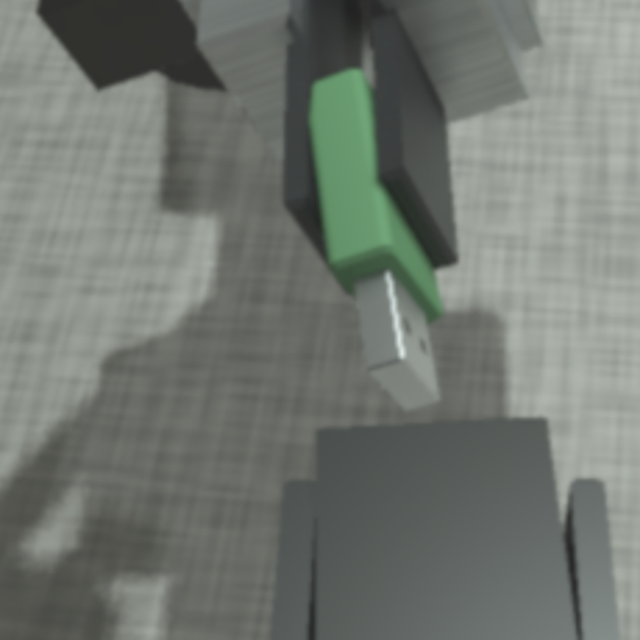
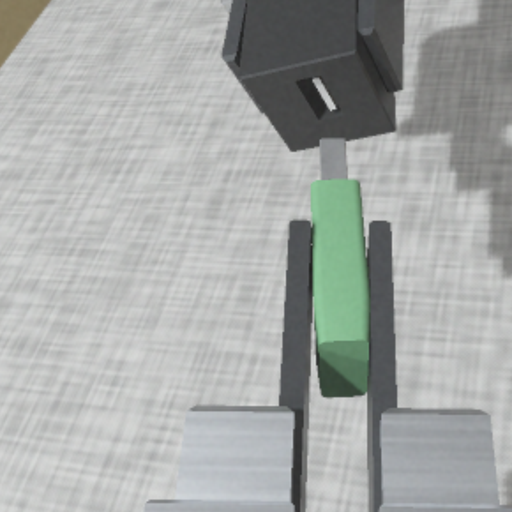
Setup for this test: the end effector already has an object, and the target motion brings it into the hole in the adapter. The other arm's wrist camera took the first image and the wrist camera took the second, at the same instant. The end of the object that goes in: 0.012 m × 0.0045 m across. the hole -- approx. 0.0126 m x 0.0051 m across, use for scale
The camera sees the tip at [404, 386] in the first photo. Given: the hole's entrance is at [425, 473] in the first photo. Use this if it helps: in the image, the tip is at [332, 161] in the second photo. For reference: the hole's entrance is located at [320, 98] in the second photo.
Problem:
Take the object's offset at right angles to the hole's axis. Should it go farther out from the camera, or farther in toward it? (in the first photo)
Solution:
Farther in toward the camera, 2.5 mm.
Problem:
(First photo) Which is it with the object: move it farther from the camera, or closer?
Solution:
Move it closer to the camera, 2.5 mm.
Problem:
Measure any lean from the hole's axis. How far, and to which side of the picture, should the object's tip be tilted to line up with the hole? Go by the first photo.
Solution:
6° to the left
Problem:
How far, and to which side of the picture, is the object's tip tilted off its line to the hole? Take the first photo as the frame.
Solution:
6° to the right
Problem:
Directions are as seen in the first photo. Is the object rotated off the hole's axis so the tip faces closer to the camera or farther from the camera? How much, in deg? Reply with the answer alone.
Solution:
farther, 7°
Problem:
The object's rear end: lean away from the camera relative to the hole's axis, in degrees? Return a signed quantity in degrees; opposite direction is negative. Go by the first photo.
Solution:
-7
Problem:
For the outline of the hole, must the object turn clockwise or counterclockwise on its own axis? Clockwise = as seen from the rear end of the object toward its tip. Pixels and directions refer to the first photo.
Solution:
counterclockwise
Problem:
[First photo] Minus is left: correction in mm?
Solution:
1.8 mm
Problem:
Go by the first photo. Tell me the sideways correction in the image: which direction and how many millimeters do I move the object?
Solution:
Right, 1.8 mm
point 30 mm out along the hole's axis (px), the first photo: [412, 252]
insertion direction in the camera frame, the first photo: [0.05, 0.77, -0.63]
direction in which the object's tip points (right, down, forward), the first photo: [0.15, 0.83, -0.53]
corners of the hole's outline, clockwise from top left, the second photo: [294, 81], [321, 75], [344, 115], [319, 120]
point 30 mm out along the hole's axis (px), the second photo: [315, 242]
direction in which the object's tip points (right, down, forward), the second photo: [-0.04, -0.69, 0.72]
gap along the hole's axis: 12.7 mm
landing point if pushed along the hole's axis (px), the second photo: [333, 105]
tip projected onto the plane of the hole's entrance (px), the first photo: [409, 486]
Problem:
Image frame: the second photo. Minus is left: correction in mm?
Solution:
-2.5 mm
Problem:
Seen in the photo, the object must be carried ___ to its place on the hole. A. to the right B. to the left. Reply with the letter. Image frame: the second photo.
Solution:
B
